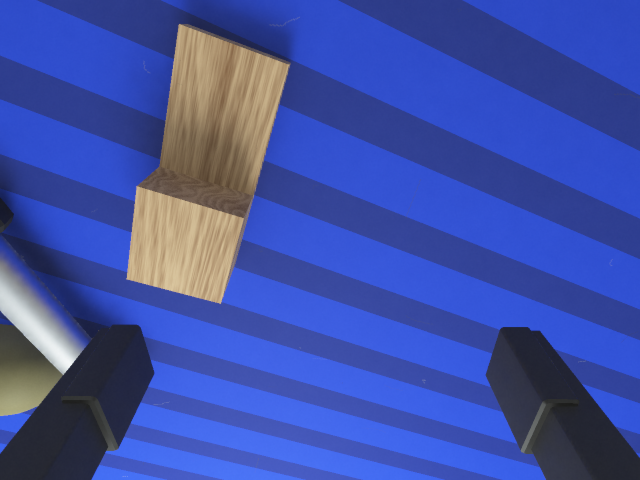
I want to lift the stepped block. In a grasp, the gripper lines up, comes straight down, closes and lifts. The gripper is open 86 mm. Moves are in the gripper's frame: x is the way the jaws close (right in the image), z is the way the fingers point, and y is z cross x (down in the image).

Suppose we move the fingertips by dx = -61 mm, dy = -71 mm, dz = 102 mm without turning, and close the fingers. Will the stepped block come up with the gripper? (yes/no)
no

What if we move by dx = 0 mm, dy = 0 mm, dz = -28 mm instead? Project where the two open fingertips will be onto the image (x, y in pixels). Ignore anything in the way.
(88, 462) and (550, 465)

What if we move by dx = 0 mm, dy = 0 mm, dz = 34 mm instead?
(189, 273) and (451, 274)
